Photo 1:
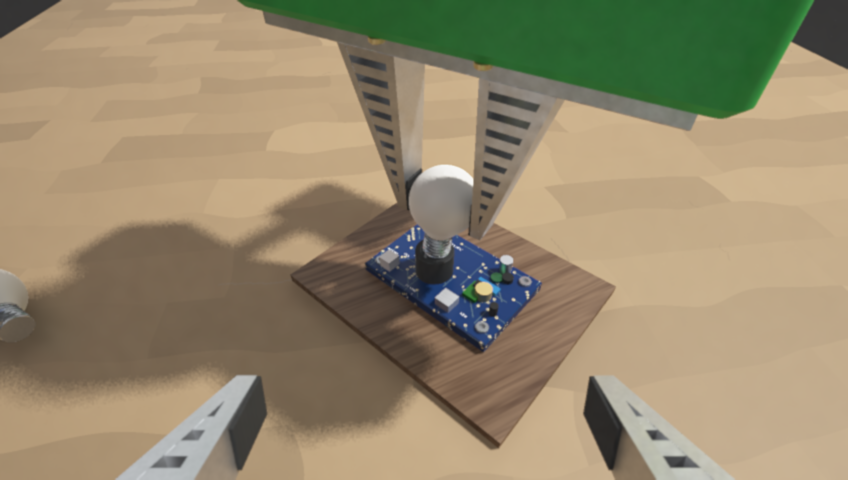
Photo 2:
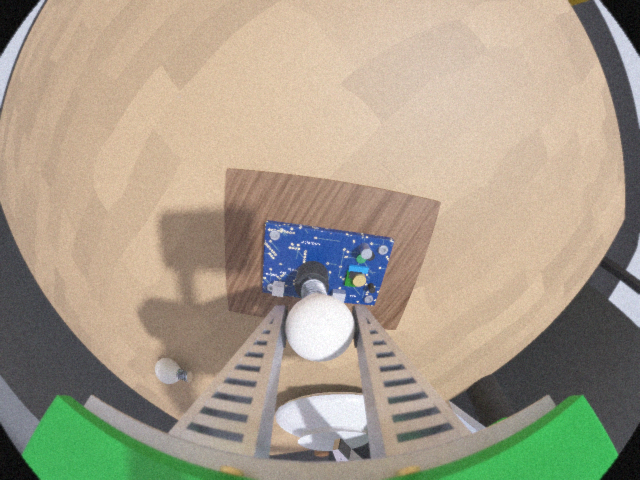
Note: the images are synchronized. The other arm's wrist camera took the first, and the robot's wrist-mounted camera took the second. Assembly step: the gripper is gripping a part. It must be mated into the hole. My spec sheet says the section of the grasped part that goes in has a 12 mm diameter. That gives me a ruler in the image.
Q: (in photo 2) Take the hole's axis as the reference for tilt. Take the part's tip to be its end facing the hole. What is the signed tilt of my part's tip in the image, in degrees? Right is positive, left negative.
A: -7°
